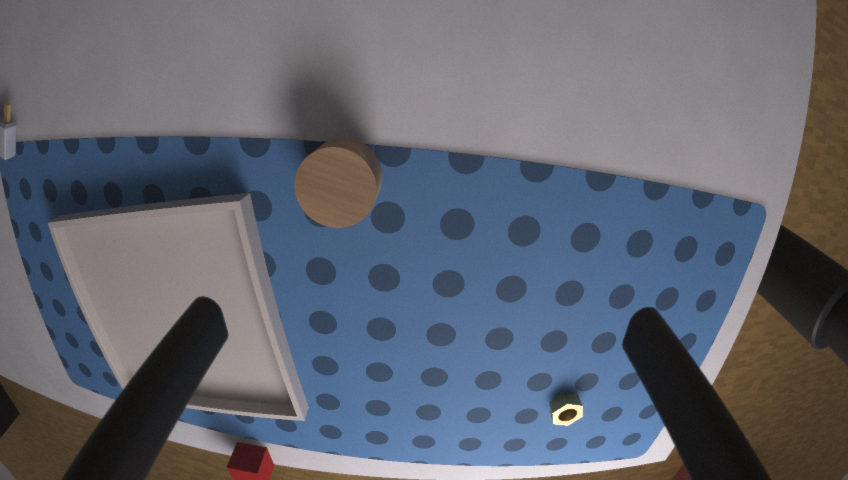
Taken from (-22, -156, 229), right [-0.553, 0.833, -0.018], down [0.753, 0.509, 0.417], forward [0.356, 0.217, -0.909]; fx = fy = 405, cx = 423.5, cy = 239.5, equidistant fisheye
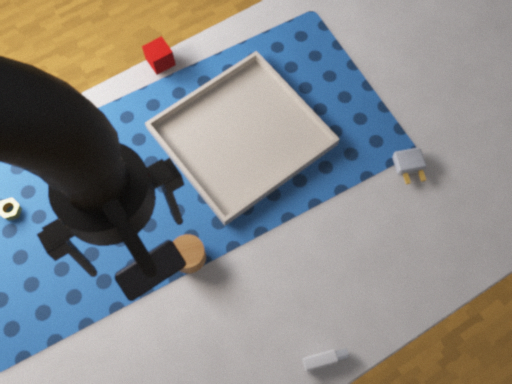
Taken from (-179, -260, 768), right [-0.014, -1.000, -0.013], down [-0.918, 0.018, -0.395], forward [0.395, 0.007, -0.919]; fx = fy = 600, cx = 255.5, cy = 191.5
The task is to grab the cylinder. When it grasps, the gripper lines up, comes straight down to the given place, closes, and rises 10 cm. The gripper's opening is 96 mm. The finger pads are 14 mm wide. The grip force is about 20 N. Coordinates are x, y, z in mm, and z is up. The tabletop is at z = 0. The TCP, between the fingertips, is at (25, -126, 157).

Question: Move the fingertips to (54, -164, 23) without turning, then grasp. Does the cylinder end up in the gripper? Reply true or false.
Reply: true

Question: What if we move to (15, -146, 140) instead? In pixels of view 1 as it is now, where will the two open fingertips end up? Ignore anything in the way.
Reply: (204, 219) and (577, 227)

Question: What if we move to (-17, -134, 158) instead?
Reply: (260, 157) and (724, 178)

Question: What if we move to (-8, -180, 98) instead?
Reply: (212, 74) and (497, 64)

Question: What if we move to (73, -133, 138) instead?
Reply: (196, 367) and (476, 389)

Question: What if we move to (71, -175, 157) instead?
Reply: (74, 329) and (351, 369)

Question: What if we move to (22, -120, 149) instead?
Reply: (263, 307) and (634, 313)

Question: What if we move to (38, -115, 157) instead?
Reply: (250, 374) and (613, 381)

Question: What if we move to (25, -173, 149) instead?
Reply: (105, 210) and (468, 212)
